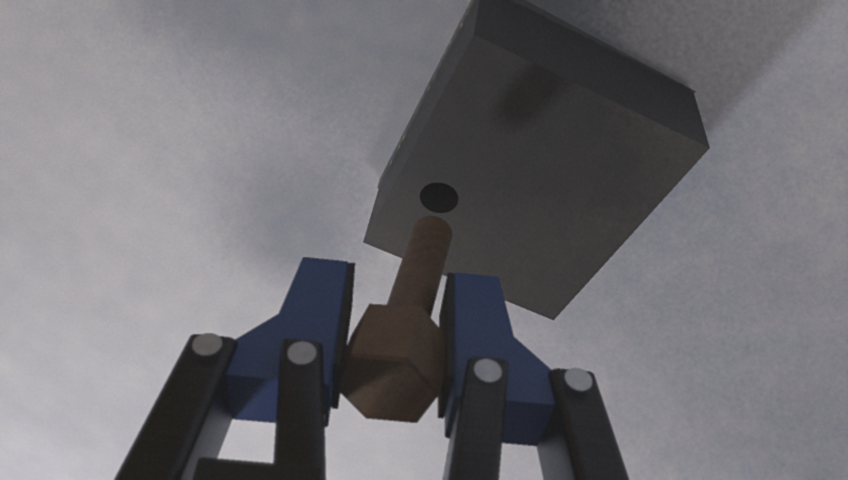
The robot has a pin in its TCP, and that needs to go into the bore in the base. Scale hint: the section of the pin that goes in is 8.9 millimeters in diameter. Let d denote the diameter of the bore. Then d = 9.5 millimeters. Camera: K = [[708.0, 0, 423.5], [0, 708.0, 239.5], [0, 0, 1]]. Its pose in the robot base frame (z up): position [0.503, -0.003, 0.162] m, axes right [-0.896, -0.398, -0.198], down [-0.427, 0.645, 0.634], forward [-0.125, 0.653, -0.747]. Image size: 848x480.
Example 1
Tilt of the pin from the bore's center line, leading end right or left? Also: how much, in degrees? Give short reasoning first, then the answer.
Leading end at (432,231)
30 mm back along its center line: (404,325)
If it were straight, that would be at (413,335)
The difference has a component of 10.8 px left
At about 5.33 px/mm, that's 10.8 / 5.33 = 2.0 mm
Its rear end leans asin(2.0 / 30) = 4° that way, so its leading end points right
Answer: 4° right
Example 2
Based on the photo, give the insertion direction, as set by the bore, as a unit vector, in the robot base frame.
[0.07, 0.00, -1.00]
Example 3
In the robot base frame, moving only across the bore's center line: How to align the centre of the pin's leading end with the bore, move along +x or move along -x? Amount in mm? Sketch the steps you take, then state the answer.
Move right ≈ 0.0 mm, along [-0.96, -0.28, -0.07]
Move farther from the camera ≈ 4.7 mm, along [-0.28, 0.96, -0.02]
x: 0.0 × -0.96 + 4.7 × -0.28 = -1.3 mm
Answer: 1.3 mm -x
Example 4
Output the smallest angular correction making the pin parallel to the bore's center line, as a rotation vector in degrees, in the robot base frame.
[-3, -5, 0]
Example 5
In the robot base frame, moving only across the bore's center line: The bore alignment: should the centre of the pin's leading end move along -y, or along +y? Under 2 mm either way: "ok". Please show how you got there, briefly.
Move right ≈ 0.0 mm, along [-0.96, -0.28, -0.07]
Move farther from the camera ≈ 4.7 mm, along [-0.28, 0.96, -0.02]
y: 0.0 × -0.28 + 4.7 × 0.96 = 4.5 mm
Answer: +y
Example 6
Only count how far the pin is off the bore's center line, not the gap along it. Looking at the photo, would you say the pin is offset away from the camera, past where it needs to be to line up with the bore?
No
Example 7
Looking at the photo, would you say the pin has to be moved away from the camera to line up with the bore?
Yes
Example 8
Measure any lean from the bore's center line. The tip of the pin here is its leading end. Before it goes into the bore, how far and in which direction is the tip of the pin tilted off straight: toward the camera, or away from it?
4° away from the camera
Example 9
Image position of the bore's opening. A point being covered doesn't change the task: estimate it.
(439,198)
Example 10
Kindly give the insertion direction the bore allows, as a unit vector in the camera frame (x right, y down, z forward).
[0.13, -0.66, 0.74]
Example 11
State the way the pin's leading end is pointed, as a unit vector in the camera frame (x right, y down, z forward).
[0.19, -0.60, 0.78]
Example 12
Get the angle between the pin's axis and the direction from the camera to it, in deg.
38
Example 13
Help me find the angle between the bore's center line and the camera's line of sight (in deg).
39
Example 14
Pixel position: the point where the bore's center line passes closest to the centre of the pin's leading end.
(430,246)
